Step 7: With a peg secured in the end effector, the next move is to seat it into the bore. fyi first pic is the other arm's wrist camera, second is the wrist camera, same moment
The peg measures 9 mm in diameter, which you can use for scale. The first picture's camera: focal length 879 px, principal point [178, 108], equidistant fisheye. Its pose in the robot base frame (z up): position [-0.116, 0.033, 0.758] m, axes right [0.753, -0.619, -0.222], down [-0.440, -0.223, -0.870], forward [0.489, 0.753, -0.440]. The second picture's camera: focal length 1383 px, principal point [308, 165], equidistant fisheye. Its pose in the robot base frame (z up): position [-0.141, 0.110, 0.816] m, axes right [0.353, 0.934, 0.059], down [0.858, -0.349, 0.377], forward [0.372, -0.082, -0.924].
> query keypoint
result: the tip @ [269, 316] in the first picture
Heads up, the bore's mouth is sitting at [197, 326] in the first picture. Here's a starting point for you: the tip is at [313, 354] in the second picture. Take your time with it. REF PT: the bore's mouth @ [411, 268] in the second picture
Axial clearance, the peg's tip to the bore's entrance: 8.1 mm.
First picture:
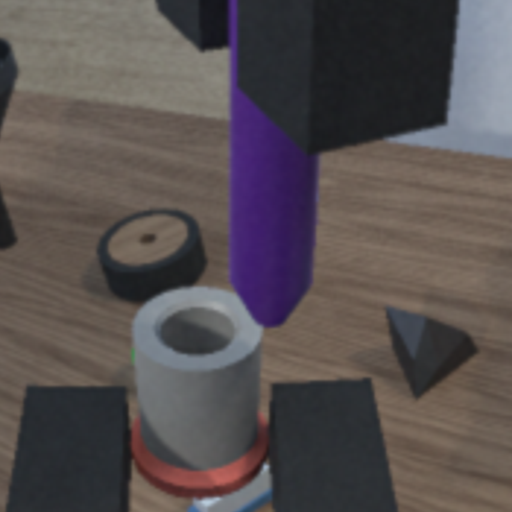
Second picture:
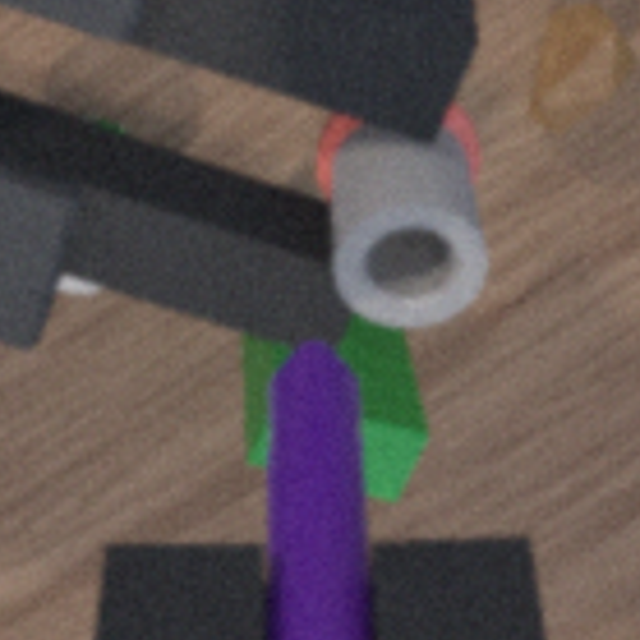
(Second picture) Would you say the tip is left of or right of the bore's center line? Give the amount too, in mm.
10.6 mm left

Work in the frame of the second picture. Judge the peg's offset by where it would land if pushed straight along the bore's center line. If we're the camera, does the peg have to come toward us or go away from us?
toward us

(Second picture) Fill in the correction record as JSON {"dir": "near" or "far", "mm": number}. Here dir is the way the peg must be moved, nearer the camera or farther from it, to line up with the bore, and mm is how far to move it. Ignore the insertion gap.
{"dir": "near", "mm": 4.1}
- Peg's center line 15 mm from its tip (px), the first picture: [273, 202]
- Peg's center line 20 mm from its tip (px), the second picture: [316, 497]
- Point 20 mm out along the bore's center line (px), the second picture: [425, 397]
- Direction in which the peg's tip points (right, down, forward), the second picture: [-0.01, -0.55, 0.84]
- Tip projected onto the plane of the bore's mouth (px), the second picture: [312, 305]
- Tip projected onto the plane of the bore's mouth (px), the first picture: [267, 369]
